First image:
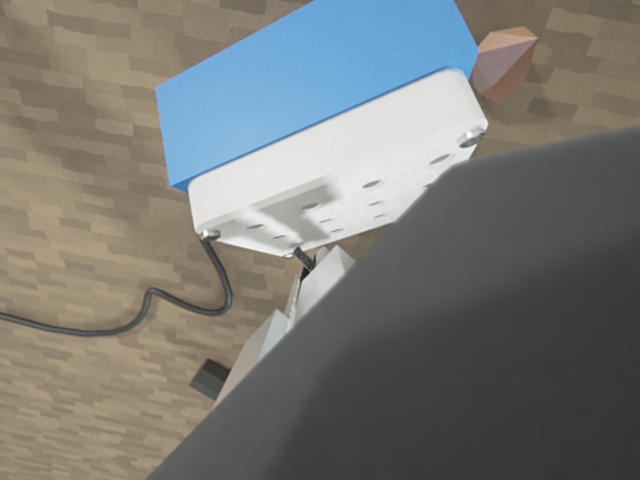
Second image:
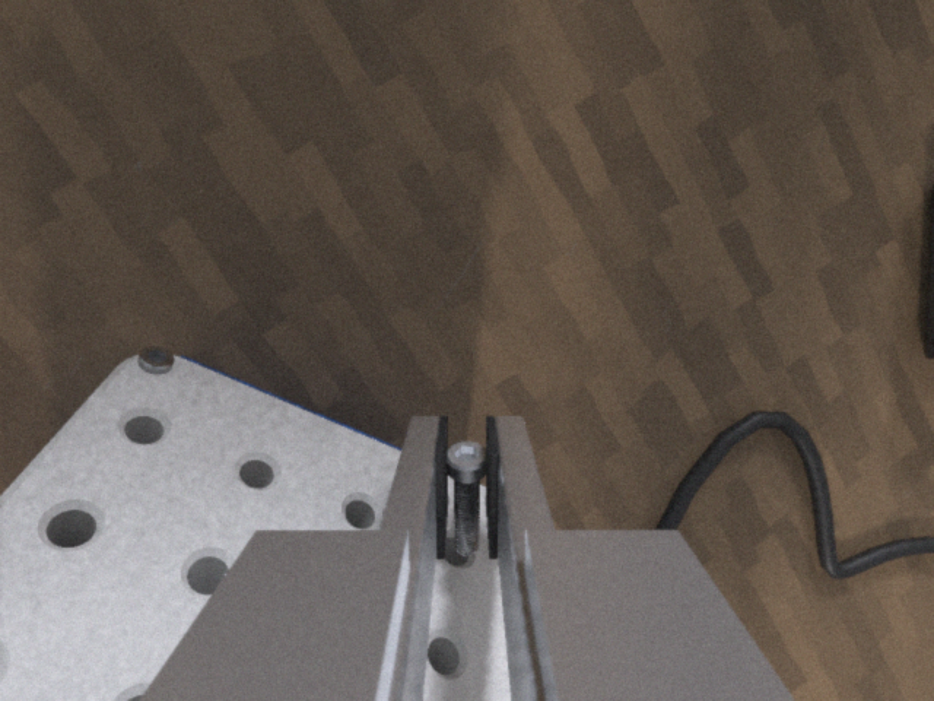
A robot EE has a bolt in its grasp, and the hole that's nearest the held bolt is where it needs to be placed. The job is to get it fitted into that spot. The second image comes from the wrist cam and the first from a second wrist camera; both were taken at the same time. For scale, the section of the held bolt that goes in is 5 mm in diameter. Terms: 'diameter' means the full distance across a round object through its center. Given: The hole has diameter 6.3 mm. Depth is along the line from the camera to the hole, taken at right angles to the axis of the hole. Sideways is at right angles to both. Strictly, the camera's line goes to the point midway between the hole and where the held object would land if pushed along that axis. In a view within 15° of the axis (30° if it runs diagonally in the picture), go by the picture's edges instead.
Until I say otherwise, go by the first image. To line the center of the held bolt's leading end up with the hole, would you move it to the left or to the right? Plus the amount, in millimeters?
right, 1.1 mm

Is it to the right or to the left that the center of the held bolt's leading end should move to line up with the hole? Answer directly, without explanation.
right

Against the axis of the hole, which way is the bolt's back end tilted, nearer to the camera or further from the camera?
nearer

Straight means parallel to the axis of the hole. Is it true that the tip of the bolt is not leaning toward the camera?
Yes
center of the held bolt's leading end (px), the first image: [295, 249]
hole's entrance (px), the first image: [296, 244]
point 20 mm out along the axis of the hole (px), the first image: [306, 283]
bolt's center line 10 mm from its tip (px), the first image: [309, 263]
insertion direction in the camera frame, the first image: [-0.26, -0.94, 0.22]
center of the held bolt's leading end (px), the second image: [466, 546]
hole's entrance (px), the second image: [457, 548]
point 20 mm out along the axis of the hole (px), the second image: [508, 494]
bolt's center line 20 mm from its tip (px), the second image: [466, 472]
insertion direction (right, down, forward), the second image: [-0.47, 0.68, 0.55]
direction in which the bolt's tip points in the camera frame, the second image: [0.00, 0.85, 0.53]
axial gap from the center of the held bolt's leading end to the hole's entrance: 2.1 mm
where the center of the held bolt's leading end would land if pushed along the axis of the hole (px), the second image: [461, 551]
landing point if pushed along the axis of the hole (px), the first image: [294, 245]
